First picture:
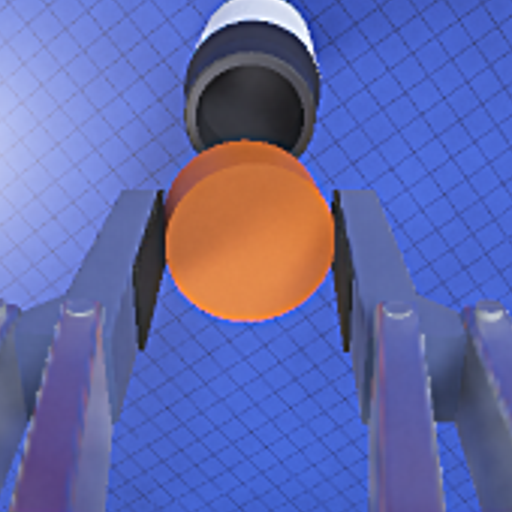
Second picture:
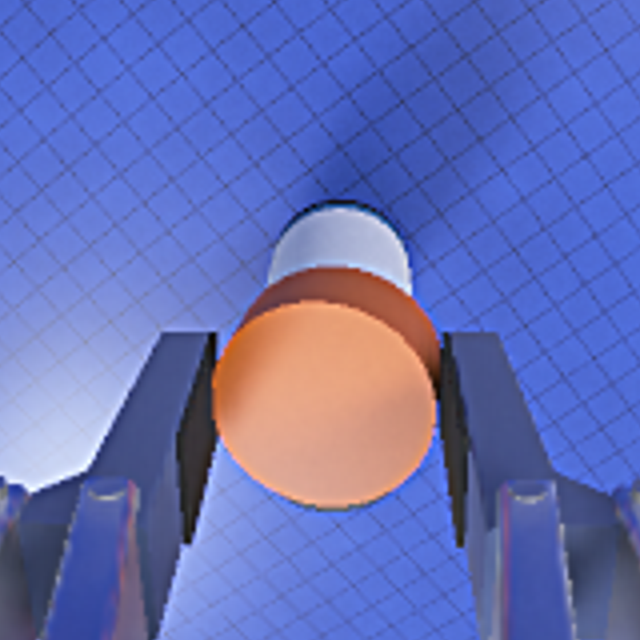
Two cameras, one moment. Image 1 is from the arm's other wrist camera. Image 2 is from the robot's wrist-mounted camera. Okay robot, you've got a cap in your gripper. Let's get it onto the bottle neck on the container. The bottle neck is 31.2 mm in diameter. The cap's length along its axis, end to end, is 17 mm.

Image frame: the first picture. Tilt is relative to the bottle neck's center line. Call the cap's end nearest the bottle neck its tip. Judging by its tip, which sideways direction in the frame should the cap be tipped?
Right
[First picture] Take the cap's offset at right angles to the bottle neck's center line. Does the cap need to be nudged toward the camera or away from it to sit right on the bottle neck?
Toward it
